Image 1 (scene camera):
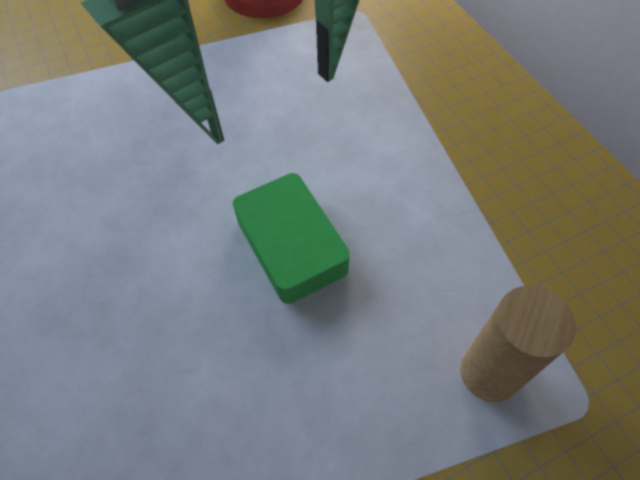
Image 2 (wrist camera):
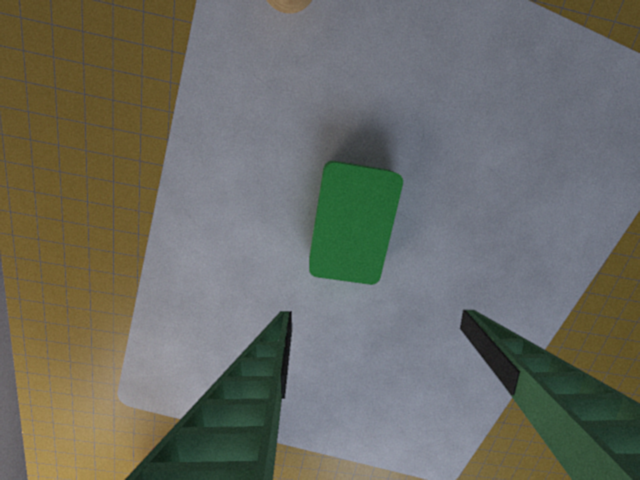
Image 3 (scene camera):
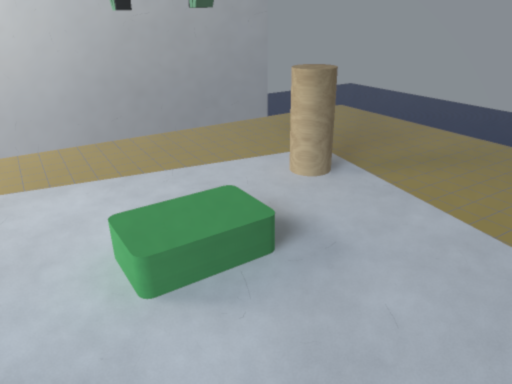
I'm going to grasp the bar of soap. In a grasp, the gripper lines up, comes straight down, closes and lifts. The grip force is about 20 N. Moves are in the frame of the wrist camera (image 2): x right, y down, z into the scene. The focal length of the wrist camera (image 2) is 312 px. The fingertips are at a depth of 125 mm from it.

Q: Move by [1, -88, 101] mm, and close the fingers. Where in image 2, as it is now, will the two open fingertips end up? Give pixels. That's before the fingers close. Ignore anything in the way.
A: [305, 163] and [399, 163]

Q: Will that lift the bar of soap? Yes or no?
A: No
